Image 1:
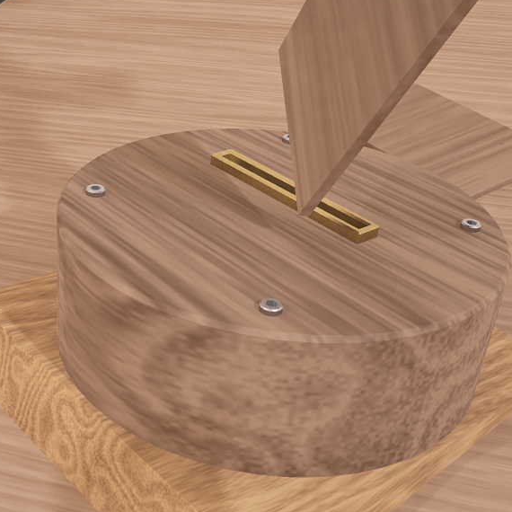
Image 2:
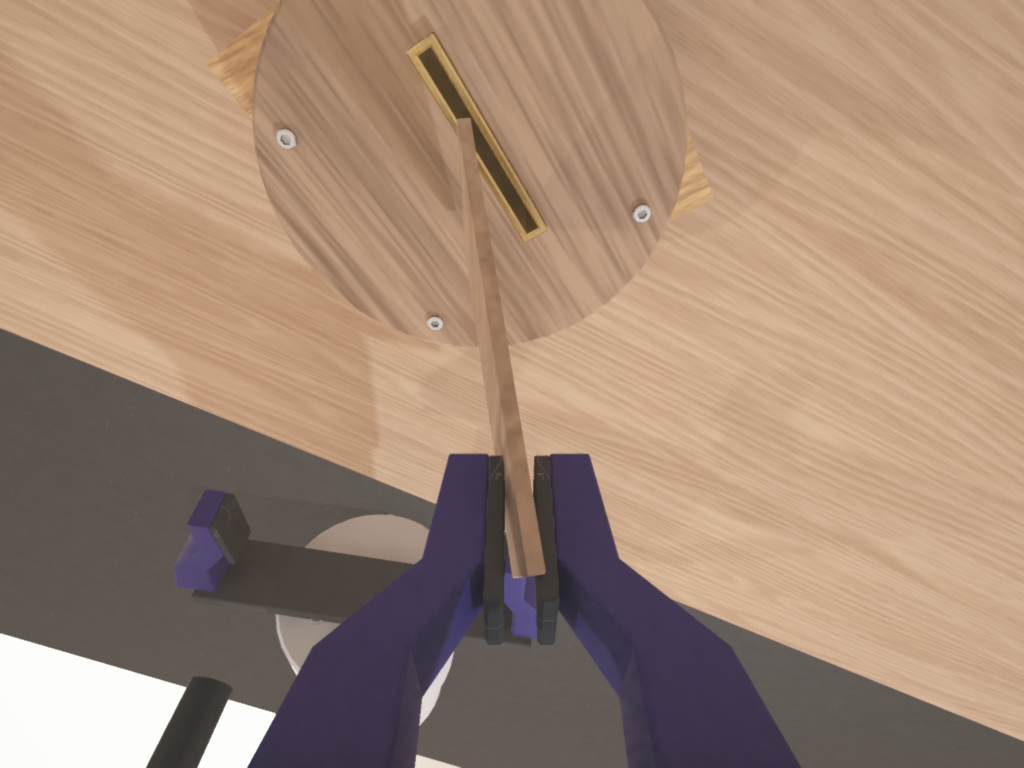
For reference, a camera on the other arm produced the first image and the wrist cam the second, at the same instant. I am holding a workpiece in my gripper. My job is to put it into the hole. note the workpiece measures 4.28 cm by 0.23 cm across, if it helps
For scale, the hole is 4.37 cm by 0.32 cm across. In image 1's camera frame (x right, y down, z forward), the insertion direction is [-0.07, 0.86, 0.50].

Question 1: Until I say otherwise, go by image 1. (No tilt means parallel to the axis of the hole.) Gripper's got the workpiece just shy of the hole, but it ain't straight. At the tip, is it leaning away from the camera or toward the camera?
Away

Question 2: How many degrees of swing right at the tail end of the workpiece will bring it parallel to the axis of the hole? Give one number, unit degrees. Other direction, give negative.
-17

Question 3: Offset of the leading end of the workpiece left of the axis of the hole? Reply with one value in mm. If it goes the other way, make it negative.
1

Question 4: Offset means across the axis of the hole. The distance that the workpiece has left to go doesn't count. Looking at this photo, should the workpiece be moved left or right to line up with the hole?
It should be moved right.

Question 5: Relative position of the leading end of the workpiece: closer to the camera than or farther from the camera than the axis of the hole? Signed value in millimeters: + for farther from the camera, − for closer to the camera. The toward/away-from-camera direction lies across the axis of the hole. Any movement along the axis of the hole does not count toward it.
-6

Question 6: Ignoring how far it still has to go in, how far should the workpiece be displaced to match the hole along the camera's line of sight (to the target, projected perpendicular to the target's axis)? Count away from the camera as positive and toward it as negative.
+6 mm

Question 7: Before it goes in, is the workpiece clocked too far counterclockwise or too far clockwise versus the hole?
clockwise

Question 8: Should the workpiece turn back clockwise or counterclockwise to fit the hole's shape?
counterclockwise

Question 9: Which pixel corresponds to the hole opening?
[289, 186]

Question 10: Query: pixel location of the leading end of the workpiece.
[292, 129]

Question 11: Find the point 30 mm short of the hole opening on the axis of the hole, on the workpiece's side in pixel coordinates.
[308, 55]

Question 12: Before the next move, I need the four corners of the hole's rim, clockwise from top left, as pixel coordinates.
[220, 154], [230, 151], [368, 224], [358, 227]

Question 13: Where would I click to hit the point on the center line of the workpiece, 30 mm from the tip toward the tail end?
[356, 31]

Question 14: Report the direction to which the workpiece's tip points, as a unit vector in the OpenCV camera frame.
[-0.29, 0.46, 0.84]

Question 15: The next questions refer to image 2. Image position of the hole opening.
[483, 150]

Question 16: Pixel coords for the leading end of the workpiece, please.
[467, 200]

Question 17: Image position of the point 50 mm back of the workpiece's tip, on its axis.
[504, 437]

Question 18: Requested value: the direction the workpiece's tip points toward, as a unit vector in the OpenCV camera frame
[-0.15, -0.93, 0.32]

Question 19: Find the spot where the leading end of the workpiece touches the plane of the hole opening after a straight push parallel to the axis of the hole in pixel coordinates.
[471, 173]

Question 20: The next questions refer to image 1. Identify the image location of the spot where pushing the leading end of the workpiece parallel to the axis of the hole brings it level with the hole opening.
[283, 196]

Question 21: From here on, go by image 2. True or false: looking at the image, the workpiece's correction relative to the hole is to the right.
True

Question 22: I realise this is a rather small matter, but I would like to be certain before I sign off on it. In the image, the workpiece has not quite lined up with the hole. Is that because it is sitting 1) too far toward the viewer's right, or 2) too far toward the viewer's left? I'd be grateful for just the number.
2
